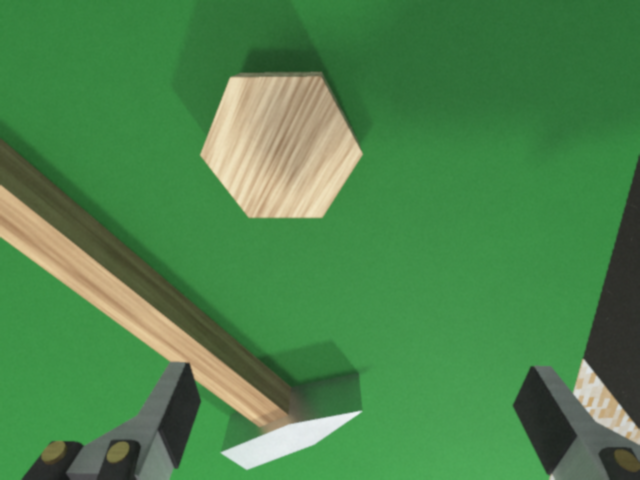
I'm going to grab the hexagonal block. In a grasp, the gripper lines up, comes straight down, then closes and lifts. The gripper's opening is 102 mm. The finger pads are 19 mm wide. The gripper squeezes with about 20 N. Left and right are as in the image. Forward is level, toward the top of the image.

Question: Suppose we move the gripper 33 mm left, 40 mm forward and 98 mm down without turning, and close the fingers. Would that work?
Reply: Yes.
